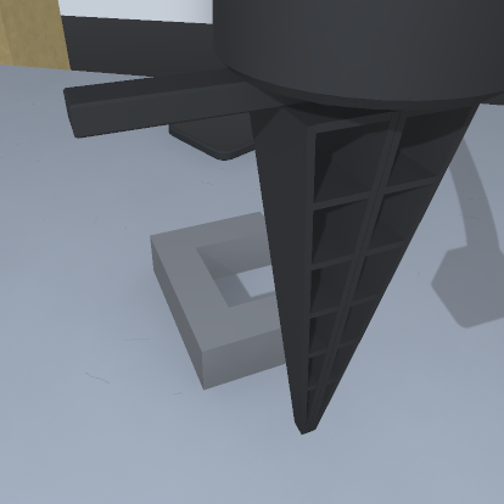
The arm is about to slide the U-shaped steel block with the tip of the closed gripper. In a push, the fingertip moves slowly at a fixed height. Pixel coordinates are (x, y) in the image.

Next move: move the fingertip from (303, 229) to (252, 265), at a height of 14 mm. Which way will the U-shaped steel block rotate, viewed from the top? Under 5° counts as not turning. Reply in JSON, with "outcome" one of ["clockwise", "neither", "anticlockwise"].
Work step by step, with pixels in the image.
In the image, it goes mostly left.
The center of mass is at (224, 291). Projected to the push's height, it's at (224, 286).
The push's line passes through the center of mass.
Pushing left, through the center of mass, slides it with almost no turn.
Answer: {"outcome": "neither"}
